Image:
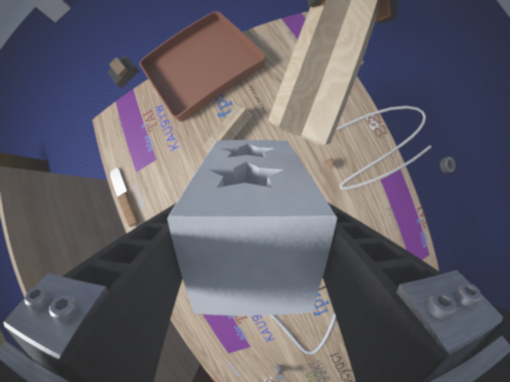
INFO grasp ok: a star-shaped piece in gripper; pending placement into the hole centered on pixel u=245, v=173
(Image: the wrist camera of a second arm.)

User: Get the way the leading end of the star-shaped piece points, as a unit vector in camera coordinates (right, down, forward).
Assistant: [-0.32, 0.87, 0.38]
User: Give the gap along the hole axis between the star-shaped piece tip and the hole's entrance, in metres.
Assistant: 0.013
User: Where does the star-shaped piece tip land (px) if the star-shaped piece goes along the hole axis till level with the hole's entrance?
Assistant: [297, 163]
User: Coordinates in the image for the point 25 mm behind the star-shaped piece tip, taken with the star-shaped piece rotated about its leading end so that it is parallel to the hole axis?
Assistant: [302, 77]
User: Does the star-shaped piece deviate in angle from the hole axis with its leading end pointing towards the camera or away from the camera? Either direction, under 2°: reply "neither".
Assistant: Towards
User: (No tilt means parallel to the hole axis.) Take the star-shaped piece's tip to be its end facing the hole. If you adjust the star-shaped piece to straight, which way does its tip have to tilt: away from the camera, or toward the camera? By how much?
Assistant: Away from the camera, 4 degrees
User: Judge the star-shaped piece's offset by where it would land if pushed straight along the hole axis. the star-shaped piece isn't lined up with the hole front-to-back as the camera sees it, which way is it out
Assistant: back, away from the camera
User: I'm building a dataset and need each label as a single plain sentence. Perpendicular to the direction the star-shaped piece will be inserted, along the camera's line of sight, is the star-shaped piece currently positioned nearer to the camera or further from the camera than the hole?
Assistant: It is positioned further from the camera.
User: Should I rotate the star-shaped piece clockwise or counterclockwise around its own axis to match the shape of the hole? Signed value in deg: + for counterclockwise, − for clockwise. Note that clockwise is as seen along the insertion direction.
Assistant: 10
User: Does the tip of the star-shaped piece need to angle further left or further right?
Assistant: Further right
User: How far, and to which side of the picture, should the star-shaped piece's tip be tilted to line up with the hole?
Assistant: 18° to the right
